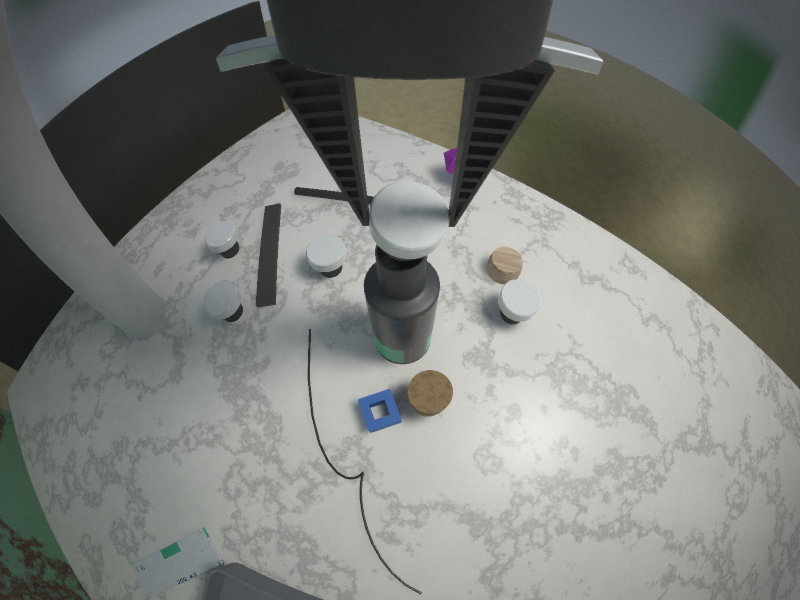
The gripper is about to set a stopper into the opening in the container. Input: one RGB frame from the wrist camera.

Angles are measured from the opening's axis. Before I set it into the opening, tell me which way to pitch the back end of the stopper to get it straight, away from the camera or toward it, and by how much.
Away from the camera by 14.3°
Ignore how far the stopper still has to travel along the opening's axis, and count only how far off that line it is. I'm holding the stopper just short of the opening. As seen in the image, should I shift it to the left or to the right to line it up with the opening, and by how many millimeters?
To the left, 1.2 mm
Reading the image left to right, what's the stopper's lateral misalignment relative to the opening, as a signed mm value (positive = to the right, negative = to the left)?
+1.2 mm
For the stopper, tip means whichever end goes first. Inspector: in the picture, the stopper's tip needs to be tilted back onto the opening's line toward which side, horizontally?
Right
